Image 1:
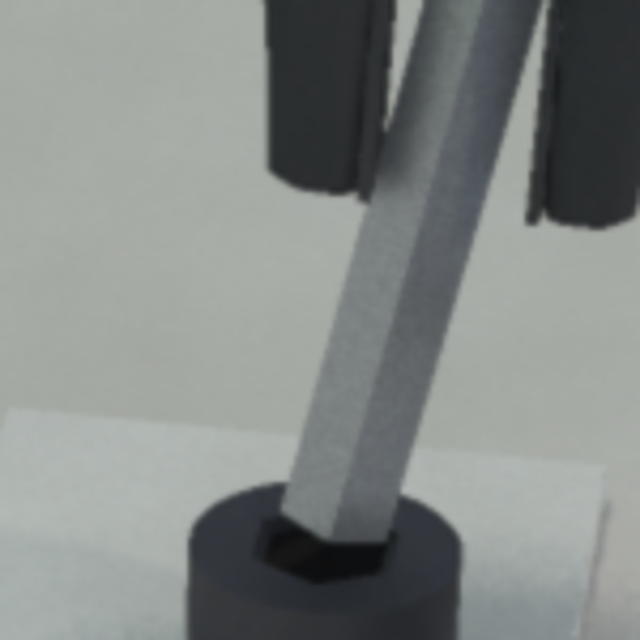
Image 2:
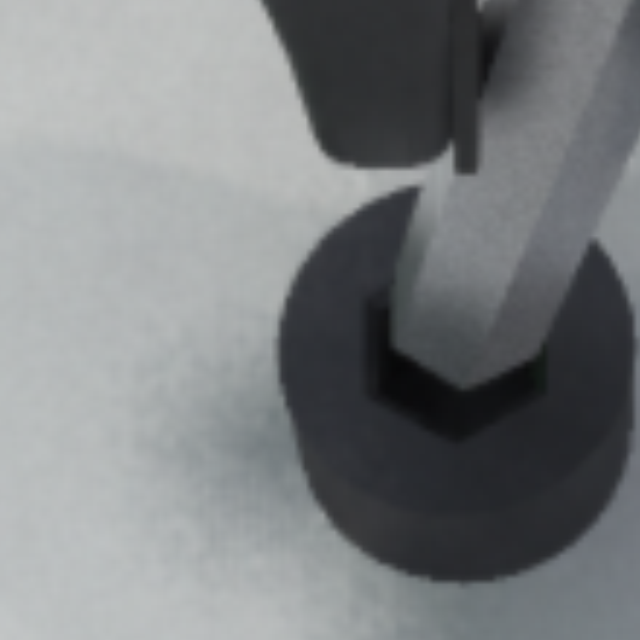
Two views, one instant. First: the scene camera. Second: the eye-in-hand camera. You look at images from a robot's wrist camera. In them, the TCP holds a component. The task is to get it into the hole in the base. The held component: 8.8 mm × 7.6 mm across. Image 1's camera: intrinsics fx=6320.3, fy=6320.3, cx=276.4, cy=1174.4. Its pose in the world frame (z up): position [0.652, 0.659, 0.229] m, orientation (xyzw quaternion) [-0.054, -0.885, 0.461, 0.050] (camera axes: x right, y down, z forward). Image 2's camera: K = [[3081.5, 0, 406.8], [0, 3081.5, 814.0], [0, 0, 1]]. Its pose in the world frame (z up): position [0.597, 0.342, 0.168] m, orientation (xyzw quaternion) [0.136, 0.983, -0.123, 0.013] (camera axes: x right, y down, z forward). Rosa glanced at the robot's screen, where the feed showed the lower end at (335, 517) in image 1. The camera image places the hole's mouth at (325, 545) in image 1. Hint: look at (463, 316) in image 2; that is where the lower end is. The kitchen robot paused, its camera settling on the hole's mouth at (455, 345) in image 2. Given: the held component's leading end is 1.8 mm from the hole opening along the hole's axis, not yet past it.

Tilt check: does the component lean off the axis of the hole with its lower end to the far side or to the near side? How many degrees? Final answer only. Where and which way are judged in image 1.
far side, 1°
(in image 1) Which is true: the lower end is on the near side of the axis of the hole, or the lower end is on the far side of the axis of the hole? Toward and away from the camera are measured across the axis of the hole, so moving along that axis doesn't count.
far side
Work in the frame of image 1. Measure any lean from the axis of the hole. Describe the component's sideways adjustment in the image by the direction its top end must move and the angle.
Left, 12°
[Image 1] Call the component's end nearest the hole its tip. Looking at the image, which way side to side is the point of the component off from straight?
Left
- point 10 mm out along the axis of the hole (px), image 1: (332, 418)
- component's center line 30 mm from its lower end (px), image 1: (444, 137)
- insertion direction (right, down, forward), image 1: [-0.04, 0.82, 0.57]
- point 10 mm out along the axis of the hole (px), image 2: (447, 268)
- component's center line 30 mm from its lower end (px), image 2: (574, 41)
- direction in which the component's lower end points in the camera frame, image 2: [-0.14, 0.24, 0.96]
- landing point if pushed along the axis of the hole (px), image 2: (464, 330)
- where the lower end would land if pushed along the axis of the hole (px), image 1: (334, 540)
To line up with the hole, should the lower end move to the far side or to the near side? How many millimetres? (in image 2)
near side, 0.8 mm
